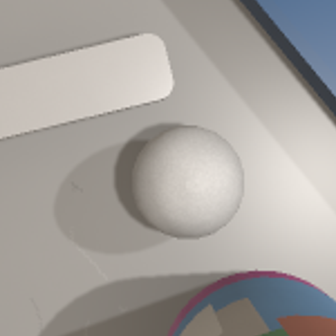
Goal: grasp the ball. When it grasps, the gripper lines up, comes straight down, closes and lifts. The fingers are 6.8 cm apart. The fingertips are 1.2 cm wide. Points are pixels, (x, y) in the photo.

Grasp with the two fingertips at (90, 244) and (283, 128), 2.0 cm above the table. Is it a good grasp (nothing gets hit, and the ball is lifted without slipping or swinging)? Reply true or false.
true
